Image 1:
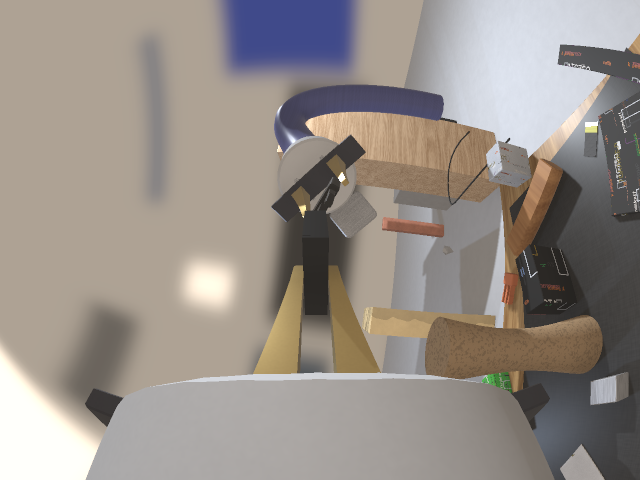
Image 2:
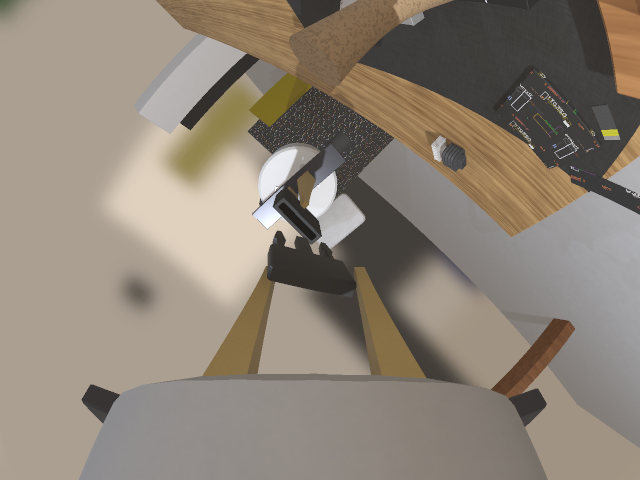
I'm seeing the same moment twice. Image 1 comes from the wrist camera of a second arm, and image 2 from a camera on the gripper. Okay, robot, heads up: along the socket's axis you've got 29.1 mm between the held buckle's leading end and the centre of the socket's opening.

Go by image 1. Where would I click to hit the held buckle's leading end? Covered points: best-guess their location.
(317, 221)
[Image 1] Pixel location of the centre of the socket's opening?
(315, 245)
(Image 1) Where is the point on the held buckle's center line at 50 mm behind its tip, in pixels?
(325, 197)
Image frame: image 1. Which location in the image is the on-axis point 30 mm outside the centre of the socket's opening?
(315, 222)
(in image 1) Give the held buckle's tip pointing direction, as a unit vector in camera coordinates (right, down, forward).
[-0.11, 0.42, -0.90]
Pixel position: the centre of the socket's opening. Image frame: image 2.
(297, 221)
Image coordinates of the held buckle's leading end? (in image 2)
(300, 240)
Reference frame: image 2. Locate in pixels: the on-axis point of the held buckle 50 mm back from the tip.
(314, 282)
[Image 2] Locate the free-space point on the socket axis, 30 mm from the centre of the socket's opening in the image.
(297, 241)
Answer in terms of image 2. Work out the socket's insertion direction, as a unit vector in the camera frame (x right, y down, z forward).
[-0.08, -0.41, 0.91]
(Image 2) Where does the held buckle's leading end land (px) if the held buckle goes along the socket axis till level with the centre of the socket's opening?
(300, 221)
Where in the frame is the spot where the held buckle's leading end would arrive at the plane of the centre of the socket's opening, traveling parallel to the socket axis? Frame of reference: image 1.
(318, 243)
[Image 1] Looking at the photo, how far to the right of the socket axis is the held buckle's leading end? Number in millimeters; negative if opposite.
1
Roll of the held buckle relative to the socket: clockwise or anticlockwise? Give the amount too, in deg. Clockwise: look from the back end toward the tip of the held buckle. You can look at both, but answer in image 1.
Anticlockwise, 30°
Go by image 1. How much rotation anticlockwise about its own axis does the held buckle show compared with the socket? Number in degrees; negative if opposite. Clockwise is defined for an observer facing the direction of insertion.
30
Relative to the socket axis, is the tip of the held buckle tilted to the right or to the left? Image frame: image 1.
Left
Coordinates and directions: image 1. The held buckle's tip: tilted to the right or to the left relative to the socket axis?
Left
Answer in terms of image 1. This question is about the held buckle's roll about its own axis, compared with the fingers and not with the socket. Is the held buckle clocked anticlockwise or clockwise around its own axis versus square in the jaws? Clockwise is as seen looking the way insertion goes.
Clockwise
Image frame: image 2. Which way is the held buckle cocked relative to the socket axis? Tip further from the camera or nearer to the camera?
Further
